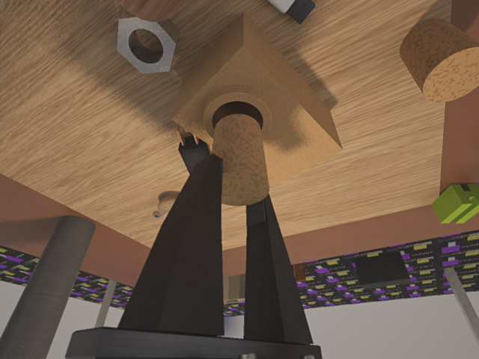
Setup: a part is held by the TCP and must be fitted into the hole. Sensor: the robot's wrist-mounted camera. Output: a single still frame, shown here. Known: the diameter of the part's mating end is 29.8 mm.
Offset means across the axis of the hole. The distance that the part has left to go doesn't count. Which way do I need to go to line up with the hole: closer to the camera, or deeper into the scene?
Closer to the camera.
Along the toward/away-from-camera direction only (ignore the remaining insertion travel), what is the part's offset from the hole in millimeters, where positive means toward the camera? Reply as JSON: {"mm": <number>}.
{"mm": -3.7}
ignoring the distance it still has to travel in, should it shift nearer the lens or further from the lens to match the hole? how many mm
nearer the lens, 3.7 mm
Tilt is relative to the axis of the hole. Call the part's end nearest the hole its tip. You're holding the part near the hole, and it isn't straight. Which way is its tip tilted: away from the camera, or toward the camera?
toward
